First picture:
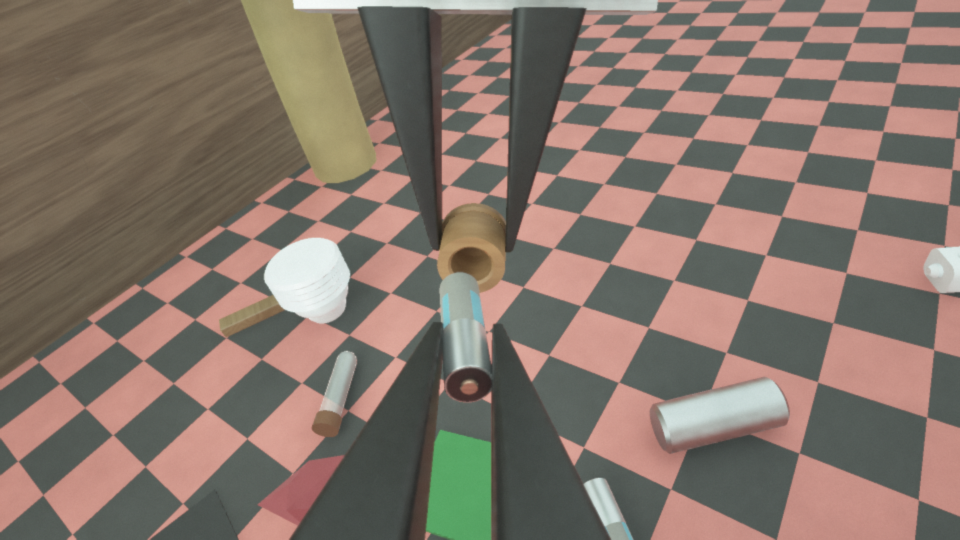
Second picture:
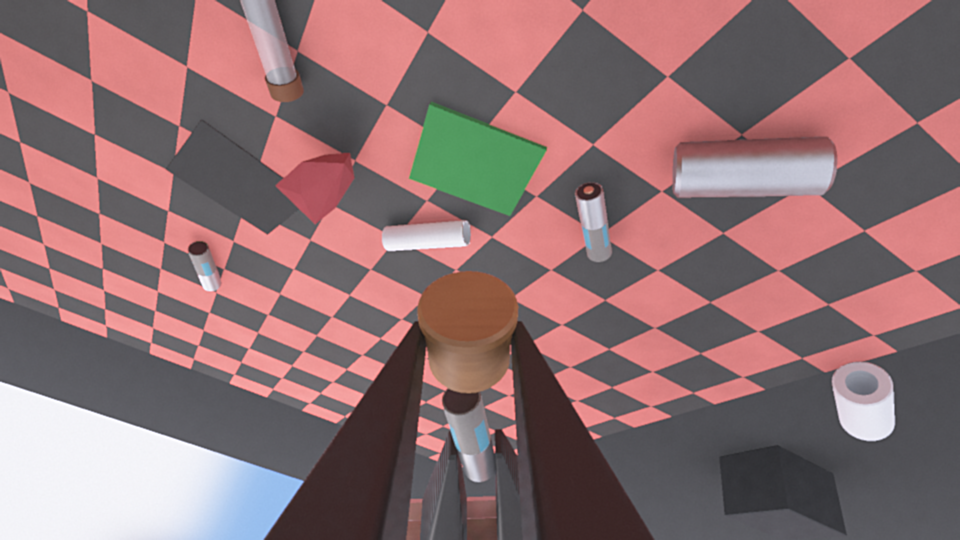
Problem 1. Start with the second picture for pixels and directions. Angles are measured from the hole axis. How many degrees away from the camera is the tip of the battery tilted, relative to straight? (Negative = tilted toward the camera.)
4°
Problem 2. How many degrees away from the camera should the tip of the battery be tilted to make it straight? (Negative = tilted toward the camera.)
-4°
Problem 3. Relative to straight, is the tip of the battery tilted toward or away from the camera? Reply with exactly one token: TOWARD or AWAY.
AWAY
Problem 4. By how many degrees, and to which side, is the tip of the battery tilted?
8° to the left
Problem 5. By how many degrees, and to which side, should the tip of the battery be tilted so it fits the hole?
8° to the right
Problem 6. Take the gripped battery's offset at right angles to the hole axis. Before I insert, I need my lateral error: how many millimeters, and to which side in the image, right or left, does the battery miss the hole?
3.3 mm, left
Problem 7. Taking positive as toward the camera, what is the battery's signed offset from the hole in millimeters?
+3.2 mm
